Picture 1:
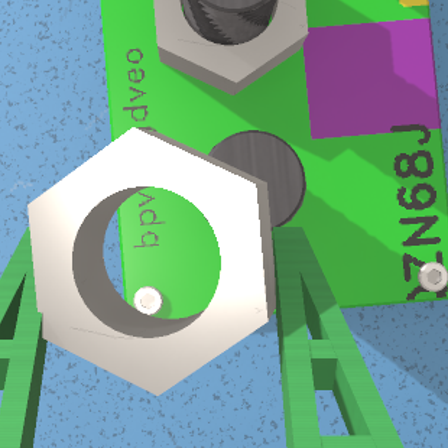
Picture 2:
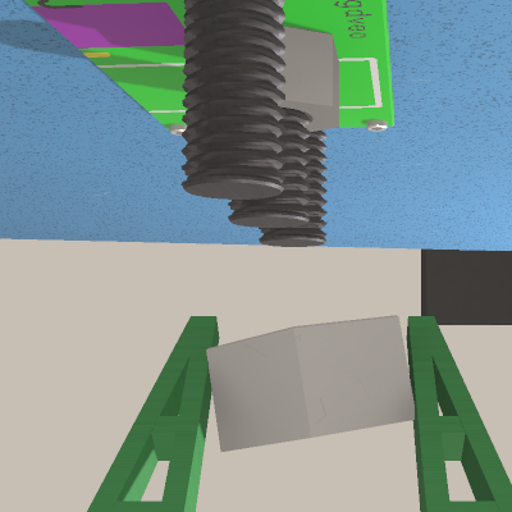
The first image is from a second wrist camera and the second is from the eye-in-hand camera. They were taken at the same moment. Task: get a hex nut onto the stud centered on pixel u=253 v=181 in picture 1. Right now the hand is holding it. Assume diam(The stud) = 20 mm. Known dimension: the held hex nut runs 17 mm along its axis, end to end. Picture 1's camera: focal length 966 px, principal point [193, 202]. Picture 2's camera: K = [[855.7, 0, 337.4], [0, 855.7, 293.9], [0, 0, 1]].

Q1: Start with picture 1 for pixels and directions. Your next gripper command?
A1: Swing the hex nut's back end 9 deg right and 5 deg up in the image, pivoting on its leading end. Move the hex nut 15 mm right and 13 mm up in the image. Then guide it straight on.

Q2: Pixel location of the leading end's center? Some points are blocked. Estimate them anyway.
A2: [169, 251]

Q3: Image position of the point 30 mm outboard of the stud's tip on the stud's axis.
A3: [265, 167]

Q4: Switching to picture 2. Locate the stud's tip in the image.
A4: [233, 191]

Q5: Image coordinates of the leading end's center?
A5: [308, 336]

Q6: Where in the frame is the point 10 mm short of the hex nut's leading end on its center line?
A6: [317, 393]

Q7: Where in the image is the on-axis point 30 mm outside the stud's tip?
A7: [232, 349]

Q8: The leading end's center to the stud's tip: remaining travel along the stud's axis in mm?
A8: 28 mm

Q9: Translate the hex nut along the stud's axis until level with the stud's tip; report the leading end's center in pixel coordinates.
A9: [308, 178]

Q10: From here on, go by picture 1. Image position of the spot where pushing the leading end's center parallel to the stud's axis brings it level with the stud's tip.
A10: [172, 251]
